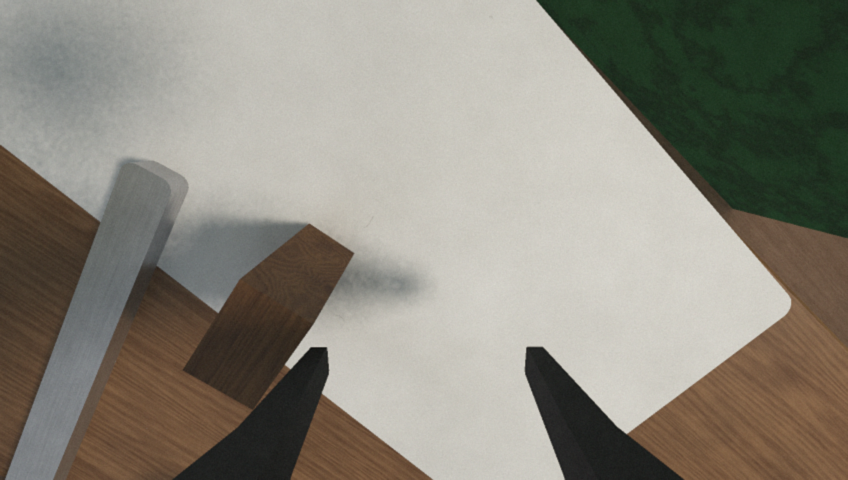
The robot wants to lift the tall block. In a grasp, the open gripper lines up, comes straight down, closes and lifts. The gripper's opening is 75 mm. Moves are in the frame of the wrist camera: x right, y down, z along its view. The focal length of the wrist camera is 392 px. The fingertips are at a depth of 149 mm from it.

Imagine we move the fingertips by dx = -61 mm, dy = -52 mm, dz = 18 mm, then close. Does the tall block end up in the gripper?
No.
